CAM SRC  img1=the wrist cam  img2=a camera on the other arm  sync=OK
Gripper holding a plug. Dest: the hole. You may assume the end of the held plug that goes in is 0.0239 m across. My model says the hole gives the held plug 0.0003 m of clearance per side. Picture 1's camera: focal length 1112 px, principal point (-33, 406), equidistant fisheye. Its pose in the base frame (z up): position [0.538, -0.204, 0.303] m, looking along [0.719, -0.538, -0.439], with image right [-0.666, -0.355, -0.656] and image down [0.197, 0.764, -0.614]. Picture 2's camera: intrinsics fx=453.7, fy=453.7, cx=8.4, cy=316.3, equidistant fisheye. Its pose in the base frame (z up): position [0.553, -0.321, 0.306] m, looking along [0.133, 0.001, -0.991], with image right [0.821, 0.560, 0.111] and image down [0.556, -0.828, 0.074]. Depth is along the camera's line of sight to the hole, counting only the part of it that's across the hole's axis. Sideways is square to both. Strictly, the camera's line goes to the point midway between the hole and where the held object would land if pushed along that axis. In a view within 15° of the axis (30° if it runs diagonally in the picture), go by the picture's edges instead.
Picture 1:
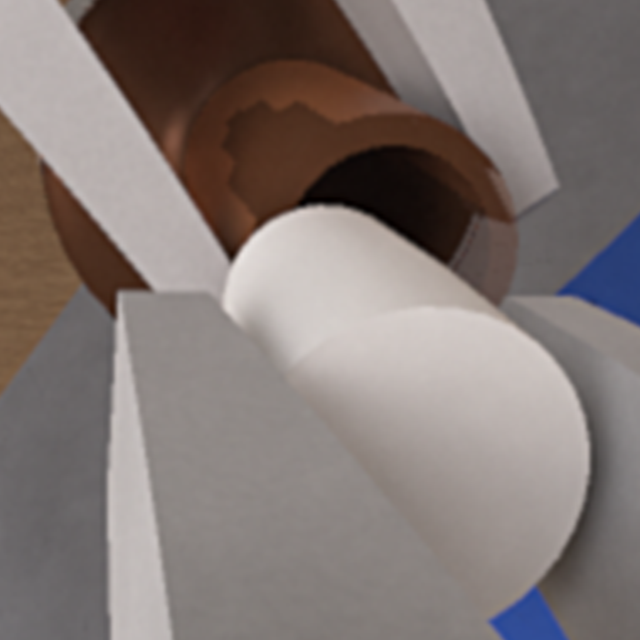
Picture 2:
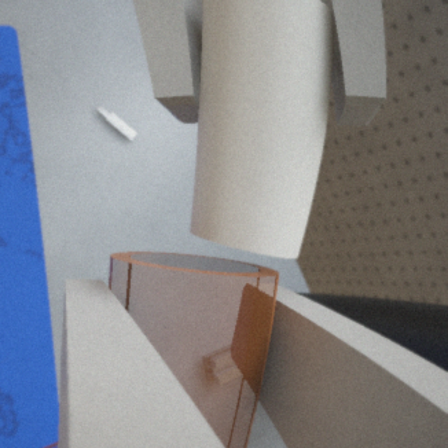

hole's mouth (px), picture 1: (389, 255)
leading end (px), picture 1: (323, 305)
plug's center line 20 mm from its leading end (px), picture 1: (356, 367)
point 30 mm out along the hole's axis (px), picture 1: (496, 358)
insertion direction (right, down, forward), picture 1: [0.04, -0.41, 0.91]
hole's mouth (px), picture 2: (194, 262)
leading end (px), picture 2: (243, 243)
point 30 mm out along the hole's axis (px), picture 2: (201, 98)
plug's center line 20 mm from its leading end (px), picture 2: (260, 136)
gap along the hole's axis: 4 mm
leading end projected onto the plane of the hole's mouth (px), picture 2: (241, 265)
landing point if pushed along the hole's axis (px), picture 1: (312, 292)
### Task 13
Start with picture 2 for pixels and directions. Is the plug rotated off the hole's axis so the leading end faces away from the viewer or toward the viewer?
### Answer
away
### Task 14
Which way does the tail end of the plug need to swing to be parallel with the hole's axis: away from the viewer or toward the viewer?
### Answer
away
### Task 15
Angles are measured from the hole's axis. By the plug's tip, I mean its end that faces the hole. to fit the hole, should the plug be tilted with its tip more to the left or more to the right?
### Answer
right
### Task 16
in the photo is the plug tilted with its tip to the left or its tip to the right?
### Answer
left
